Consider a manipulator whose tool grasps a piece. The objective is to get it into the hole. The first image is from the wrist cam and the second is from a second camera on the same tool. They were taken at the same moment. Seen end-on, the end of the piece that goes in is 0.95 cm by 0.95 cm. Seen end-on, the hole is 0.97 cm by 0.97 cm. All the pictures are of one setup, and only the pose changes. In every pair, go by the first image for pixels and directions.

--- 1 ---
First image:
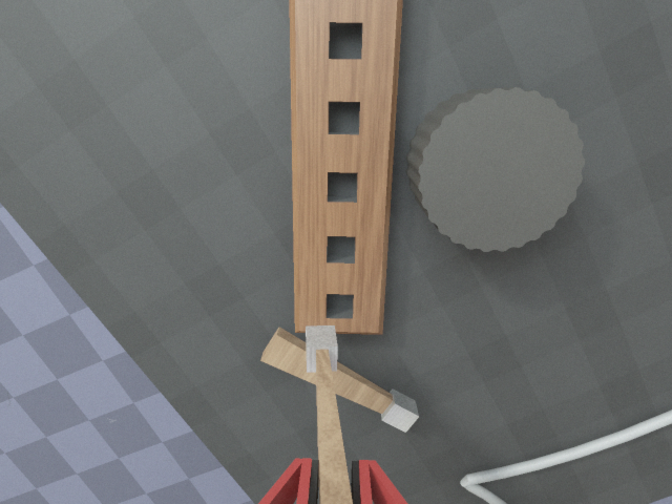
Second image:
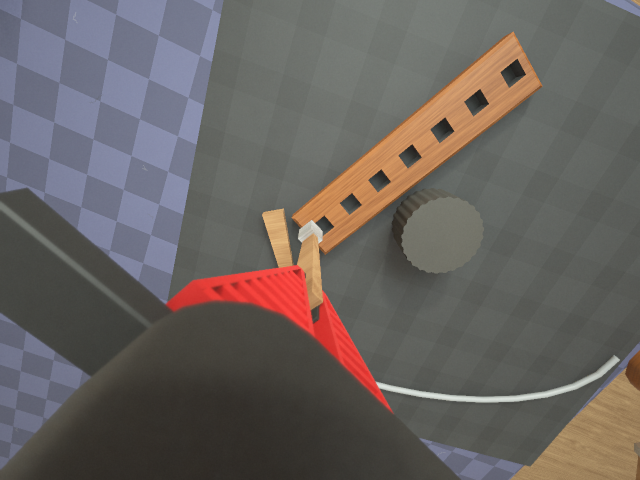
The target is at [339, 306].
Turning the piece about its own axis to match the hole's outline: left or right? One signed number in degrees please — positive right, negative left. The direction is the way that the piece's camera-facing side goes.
0
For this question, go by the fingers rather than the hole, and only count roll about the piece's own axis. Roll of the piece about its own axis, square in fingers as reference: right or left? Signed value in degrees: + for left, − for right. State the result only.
0
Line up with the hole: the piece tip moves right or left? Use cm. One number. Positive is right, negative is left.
0.62

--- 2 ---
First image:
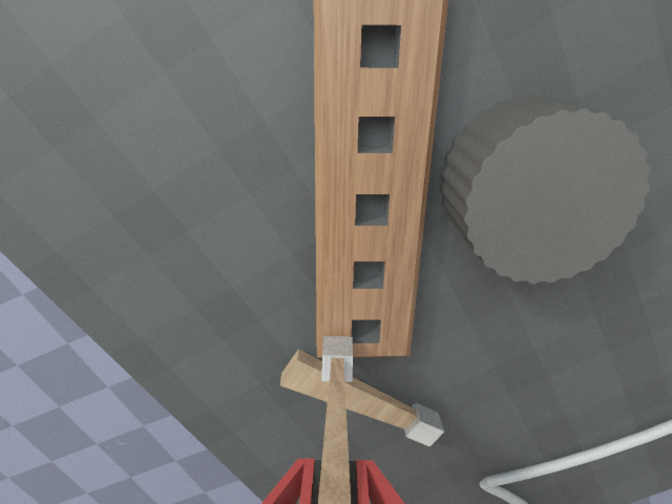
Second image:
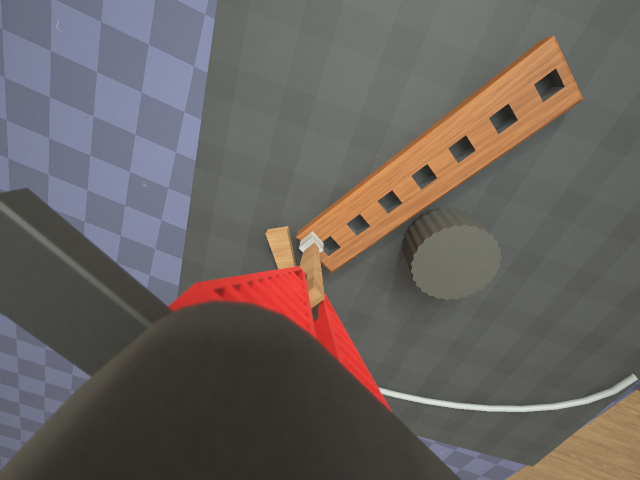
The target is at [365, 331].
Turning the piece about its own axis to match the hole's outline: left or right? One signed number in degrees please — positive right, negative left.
0
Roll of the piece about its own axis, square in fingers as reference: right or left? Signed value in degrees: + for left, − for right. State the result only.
0
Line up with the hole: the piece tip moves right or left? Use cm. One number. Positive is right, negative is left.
1.00

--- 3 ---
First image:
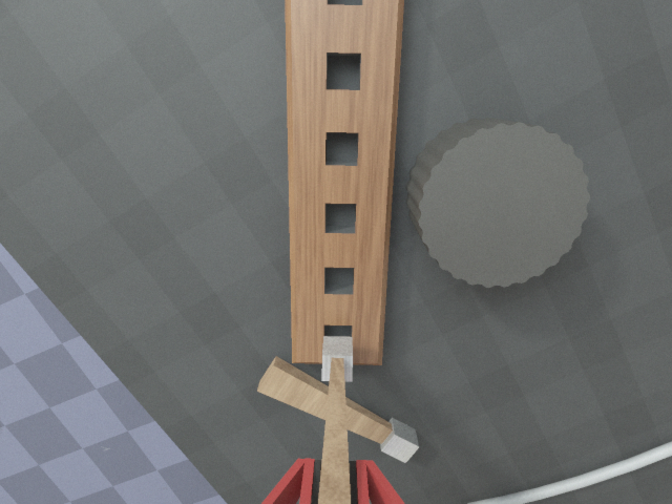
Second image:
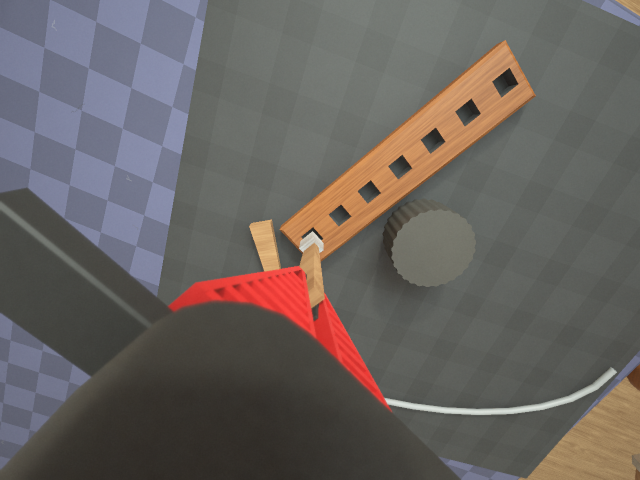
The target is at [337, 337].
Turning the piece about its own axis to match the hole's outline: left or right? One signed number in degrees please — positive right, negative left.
0
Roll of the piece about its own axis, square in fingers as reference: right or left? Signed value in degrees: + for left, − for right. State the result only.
0
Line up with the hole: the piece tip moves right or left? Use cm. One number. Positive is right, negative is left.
0.00

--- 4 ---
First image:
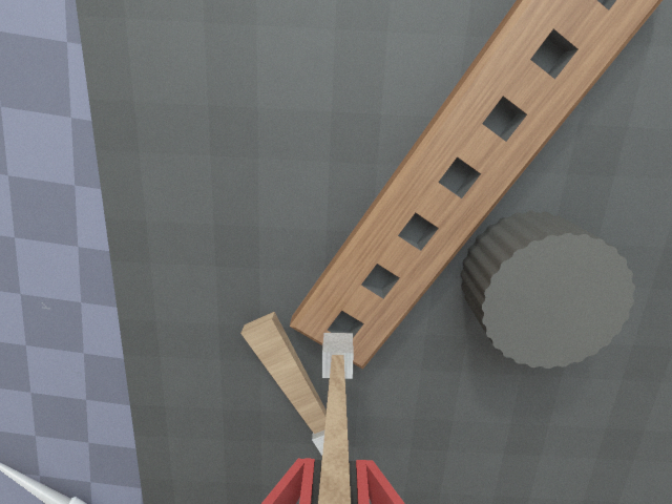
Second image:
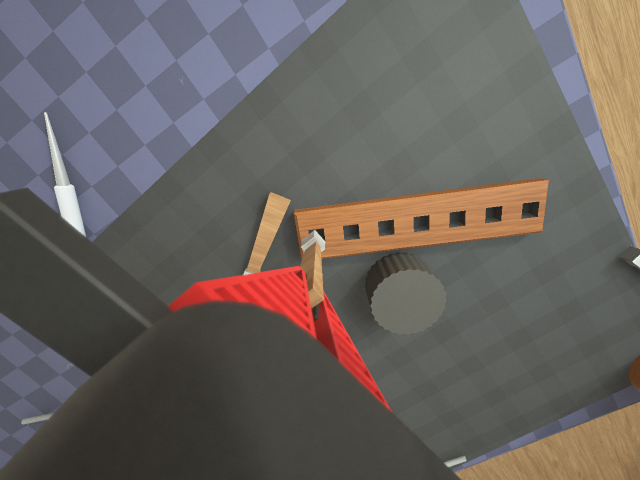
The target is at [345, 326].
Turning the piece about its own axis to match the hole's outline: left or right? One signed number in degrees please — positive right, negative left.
33
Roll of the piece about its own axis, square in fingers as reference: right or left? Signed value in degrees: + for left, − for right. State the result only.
0
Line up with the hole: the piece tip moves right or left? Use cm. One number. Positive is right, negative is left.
0.25
